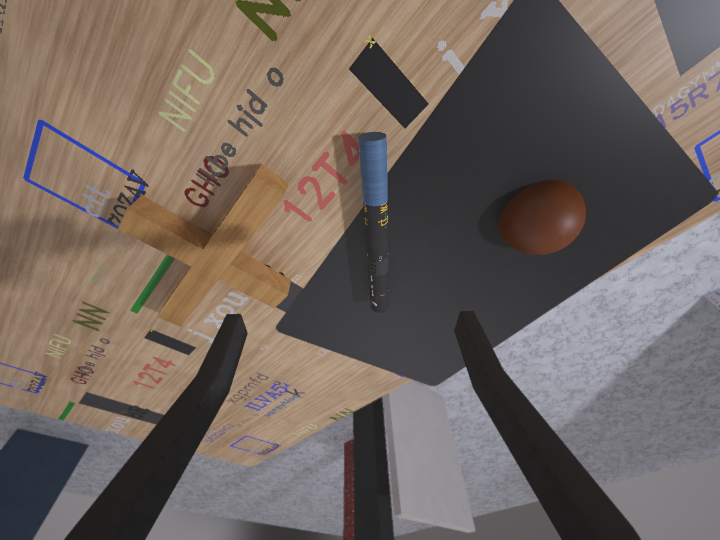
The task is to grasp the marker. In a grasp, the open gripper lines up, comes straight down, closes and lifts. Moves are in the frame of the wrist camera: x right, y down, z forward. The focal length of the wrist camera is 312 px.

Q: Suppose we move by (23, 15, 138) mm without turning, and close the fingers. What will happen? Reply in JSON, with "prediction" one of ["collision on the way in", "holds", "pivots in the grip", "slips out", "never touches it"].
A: {"prediction": "slips out"}

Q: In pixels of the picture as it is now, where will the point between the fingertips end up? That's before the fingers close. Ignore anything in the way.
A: (382, 312)

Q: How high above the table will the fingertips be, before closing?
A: 12 mm

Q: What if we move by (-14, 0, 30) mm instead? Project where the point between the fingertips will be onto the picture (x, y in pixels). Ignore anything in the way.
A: (326, 312)

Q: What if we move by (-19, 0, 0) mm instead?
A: (305, 322)

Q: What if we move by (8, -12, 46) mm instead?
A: (368, 288)

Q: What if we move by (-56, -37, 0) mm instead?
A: (216, 232)

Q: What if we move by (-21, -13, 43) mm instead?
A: (315, 285)

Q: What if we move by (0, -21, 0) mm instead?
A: (351, 271)

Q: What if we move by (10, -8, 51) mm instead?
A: (371, 294)

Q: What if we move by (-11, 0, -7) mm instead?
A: (322, 325)
